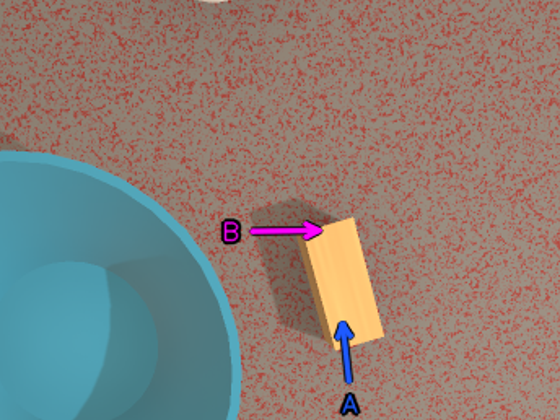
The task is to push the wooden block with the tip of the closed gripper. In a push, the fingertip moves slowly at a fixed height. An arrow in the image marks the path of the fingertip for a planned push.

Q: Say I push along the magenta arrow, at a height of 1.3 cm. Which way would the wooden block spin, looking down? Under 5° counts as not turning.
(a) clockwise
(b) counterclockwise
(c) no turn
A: a
